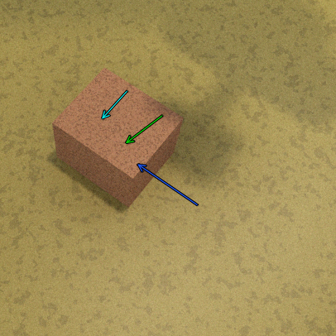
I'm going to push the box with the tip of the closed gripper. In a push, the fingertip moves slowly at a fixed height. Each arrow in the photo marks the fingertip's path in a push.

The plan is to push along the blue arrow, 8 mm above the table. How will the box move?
It slides along with almost no turn.

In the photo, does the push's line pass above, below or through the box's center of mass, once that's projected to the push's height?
Through it

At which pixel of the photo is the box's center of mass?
(116, 138)

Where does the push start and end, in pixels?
From (197, 204) to (138, 164)
